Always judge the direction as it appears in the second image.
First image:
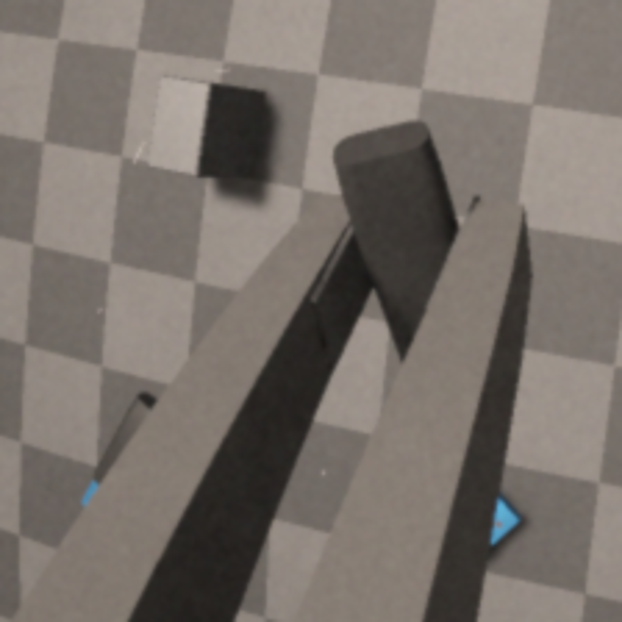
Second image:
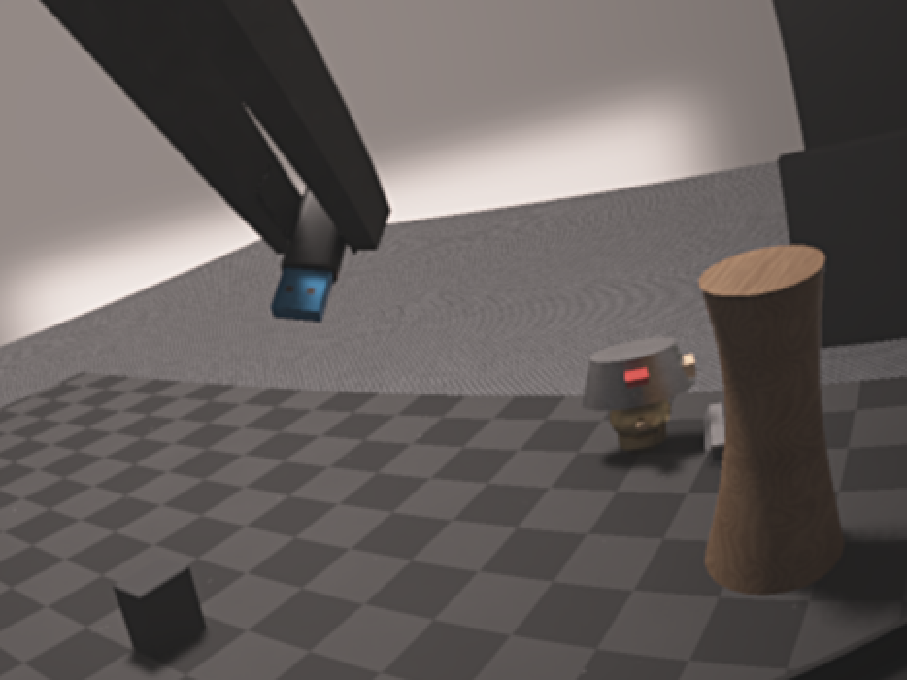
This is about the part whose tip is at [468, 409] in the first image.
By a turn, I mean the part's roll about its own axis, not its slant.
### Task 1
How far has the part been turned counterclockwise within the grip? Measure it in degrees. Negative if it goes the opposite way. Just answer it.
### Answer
-18
